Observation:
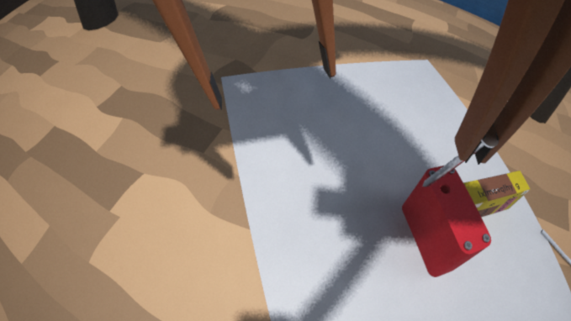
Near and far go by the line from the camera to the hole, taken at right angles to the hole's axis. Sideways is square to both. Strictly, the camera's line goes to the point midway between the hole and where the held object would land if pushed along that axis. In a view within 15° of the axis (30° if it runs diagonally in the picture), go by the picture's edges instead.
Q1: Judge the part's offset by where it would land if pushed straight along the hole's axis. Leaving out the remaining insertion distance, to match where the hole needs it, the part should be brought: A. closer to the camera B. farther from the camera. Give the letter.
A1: B
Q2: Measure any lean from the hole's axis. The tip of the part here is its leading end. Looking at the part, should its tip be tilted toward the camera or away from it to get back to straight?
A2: toward
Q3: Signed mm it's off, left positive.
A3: 12.2 mm
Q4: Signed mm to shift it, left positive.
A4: -12.2 mm
